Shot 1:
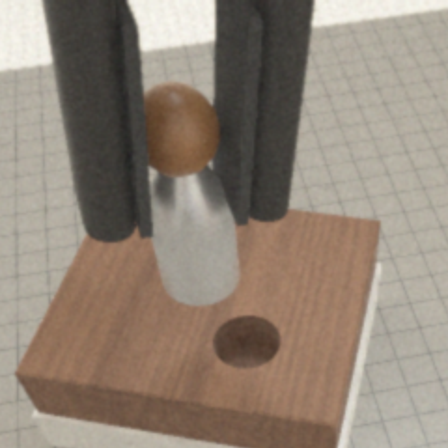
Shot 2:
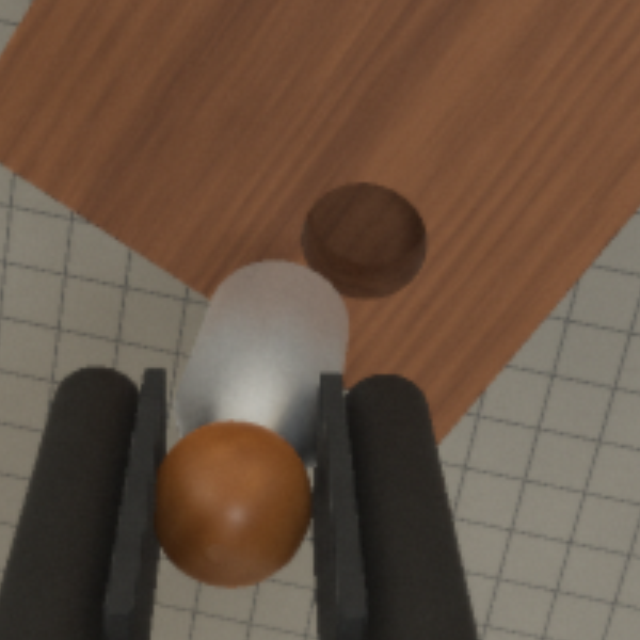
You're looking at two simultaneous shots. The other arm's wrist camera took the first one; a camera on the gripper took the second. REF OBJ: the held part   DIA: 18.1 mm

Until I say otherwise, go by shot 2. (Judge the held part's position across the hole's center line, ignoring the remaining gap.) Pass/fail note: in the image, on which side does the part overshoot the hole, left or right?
Left

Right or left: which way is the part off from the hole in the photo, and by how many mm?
Left, 8.6 mm
